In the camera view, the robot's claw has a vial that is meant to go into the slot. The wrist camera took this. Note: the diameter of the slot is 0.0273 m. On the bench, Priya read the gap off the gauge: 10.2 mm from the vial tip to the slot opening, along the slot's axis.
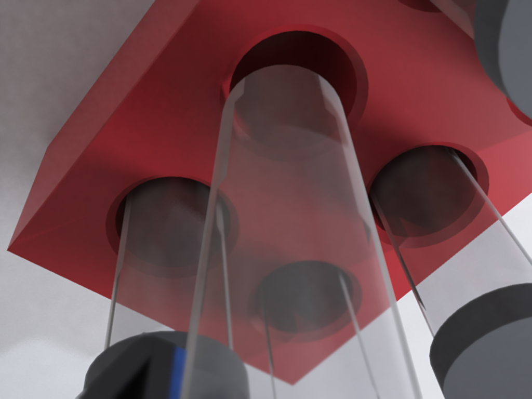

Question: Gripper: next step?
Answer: Swing the vial's rear end 4.9° right and 4.8° away from the camera, pivoting on its tip. Shift the vial 3.7 mm right. Then push it straight in.

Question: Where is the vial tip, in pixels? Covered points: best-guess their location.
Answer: (282, 121)

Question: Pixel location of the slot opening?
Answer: (294, 97)

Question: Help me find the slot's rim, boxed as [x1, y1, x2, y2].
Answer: [229, 34, 358, 154]

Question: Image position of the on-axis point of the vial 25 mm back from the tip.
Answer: (286, 188)

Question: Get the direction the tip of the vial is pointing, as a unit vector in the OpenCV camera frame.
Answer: [0.00, -0.53, 0.85]

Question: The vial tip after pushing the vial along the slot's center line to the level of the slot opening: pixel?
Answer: (276, 98)

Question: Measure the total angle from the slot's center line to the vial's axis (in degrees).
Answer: 6.9
